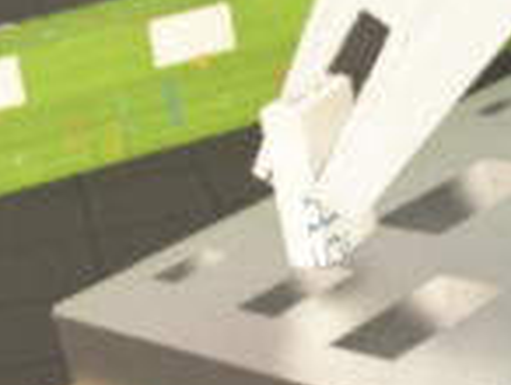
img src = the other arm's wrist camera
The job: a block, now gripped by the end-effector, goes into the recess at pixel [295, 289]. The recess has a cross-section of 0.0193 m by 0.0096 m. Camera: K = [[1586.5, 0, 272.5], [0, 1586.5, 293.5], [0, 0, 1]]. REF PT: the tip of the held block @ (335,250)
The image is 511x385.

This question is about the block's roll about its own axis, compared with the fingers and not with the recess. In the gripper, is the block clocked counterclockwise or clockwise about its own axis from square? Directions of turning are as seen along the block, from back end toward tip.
Counterclockwise
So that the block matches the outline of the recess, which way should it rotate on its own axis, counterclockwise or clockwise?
Clockwise
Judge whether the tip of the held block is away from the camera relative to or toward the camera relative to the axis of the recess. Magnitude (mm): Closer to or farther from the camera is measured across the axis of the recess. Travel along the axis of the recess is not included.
Away, 6.6 mm
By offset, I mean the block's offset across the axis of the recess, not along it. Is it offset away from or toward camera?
Away
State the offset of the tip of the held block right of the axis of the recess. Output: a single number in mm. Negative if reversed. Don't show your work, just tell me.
7.7
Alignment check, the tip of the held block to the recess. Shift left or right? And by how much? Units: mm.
Left, 7.7 mm
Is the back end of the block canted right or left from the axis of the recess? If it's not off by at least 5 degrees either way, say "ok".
ok
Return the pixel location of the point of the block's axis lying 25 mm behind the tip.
(308,107)
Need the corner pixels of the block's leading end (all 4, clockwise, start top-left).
(300,267), (344,232), (370,233), (327,269)
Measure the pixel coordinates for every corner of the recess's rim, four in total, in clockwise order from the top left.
(233,308), (315,262), (356,271), (274,318)
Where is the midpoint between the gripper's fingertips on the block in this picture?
(302,196)
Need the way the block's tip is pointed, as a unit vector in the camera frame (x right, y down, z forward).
[0.19, 0.91, 0.37]
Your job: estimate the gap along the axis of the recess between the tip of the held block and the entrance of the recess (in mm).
2.8 mm
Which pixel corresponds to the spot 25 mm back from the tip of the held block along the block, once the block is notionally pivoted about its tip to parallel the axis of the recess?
(309,107)
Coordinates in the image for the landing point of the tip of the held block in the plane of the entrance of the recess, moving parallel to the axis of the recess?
(338,265)
